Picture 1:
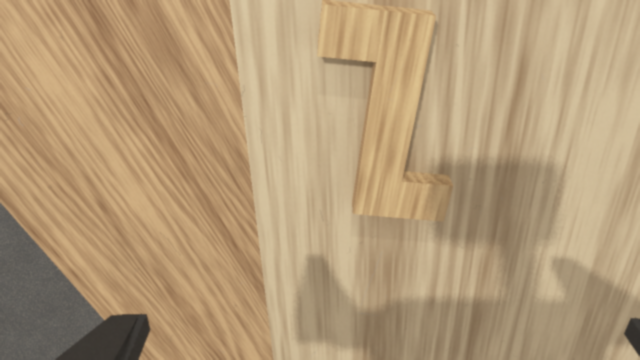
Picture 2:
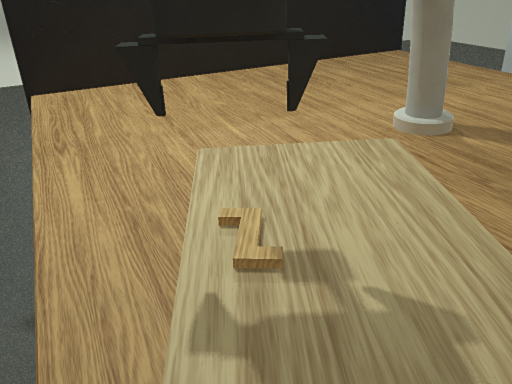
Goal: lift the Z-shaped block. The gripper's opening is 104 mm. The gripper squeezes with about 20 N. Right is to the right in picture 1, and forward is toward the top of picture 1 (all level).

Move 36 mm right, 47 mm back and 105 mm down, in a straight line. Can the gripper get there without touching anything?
Yes.
